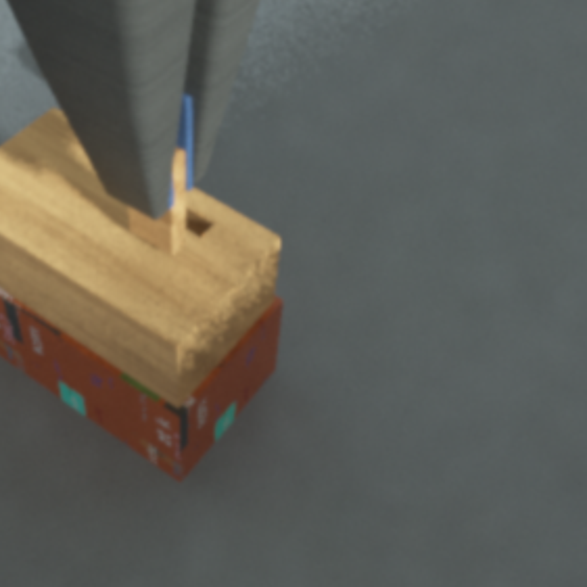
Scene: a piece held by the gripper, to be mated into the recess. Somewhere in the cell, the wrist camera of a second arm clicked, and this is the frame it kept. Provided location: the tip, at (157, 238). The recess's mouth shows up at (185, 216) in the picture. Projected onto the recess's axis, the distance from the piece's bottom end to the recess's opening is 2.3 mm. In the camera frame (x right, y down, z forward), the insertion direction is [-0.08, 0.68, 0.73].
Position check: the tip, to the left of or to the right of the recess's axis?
left

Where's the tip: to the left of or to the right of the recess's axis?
left

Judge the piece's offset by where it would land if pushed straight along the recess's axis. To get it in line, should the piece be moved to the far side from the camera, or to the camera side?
To the far side from the camera, 10.0 mm.

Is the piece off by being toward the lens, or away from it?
Toward the lens, 10.0 mm.

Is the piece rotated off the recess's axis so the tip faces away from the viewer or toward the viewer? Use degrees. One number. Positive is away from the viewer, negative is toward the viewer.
0

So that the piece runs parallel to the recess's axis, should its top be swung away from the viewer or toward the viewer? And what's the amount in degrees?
0°
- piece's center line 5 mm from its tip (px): (157, 226)
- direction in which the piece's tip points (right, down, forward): [-0.08, 0.68, 0.73]
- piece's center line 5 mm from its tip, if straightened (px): (157, 226)
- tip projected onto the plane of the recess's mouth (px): (157, 243)
